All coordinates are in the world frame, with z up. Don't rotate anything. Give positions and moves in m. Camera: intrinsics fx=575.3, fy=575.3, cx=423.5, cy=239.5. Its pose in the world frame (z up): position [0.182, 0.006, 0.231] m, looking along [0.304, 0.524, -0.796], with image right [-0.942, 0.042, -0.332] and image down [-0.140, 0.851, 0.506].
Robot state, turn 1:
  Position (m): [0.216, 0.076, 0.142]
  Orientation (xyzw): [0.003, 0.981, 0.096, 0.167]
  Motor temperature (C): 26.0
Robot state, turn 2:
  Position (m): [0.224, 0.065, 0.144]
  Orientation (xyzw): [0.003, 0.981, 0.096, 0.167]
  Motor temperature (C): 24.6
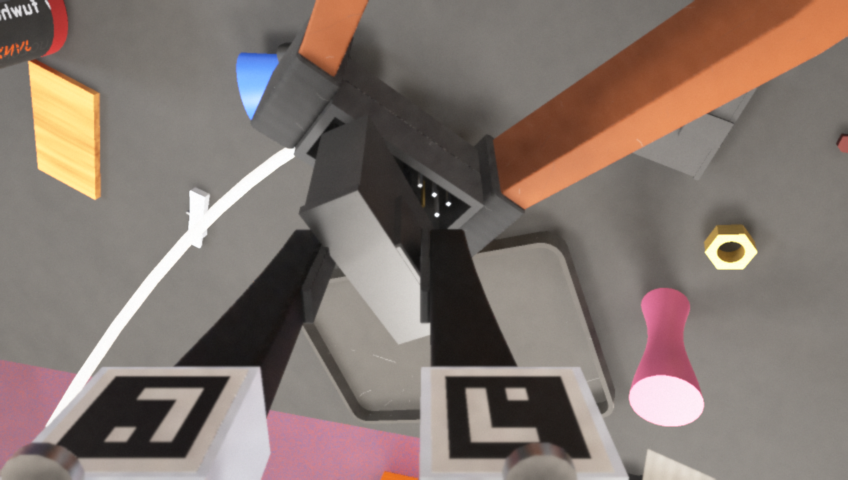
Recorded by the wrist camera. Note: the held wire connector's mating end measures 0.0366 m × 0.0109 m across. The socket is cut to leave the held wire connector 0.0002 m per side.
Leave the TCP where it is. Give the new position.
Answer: [0.224, 0.065, 0.144]
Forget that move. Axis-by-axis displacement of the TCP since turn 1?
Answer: [0.008, -0.011, 0.002]
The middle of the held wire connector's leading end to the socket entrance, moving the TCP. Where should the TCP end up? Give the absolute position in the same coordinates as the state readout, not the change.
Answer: [0.223, 0.063, 0.143]
